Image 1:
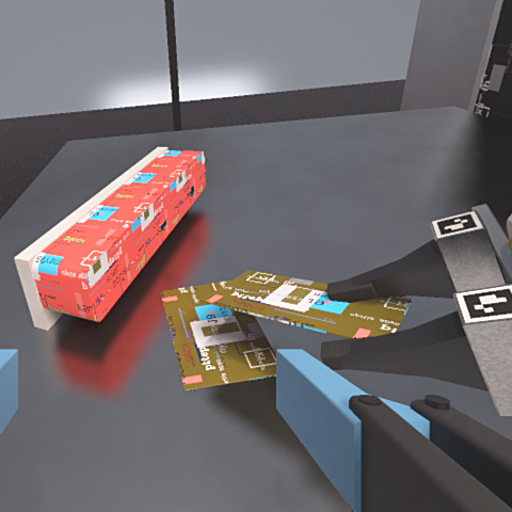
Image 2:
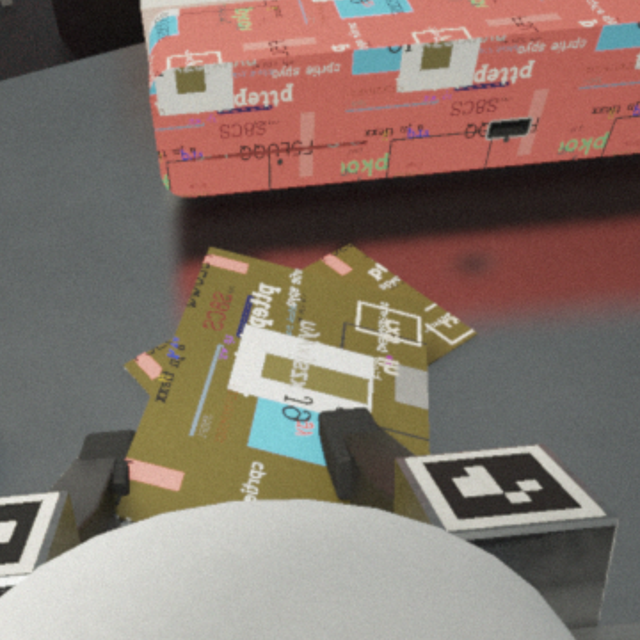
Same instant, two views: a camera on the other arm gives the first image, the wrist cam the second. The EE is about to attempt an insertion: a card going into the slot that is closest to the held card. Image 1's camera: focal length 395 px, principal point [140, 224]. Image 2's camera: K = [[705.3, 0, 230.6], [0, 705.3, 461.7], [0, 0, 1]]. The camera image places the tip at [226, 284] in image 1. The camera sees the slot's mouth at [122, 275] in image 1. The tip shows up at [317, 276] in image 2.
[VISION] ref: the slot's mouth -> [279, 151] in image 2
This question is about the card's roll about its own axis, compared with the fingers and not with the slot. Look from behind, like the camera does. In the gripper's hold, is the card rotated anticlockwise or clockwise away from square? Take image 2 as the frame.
It's rotated clockwise by 15 degrees.
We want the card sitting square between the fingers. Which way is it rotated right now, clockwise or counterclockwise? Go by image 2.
Right now it's rotated clockwise, by 15°.
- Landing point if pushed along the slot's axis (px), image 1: [121, 266]
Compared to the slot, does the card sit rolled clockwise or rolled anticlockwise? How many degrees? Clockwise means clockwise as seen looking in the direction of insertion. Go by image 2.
13° clockwise
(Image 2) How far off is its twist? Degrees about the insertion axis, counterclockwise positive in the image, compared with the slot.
-13
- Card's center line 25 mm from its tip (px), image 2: [307, 335]
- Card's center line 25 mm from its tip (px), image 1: [267, 293]
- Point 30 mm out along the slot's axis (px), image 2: [292, 207]
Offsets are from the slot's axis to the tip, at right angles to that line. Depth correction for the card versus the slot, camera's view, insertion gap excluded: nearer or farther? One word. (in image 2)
farther
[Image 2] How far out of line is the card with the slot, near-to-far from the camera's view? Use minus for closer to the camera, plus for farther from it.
-6.3 mm
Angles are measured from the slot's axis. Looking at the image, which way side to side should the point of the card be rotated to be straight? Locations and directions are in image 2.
Left
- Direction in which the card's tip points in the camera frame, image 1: [-0.74, -0.08, 0.66]
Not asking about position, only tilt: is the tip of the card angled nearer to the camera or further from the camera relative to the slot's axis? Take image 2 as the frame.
Further
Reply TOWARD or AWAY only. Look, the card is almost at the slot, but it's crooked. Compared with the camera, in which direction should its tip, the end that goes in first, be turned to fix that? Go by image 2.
TOWARD
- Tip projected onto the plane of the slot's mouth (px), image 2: [282, 129]
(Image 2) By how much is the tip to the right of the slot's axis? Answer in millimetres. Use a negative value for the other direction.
2.2
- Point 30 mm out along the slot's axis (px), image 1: [164, 282]
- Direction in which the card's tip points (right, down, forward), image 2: [0.17, -0.70, 0.69]
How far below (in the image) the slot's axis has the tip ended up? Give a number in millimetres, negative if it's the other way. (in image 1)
-5.7
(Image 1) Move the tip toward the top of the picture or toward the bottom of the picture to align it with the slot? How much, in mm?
5.7 mm down
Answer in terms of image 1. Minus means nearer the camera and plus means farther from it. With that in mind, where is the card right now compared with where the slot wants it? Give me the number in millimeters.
-3.5 mm
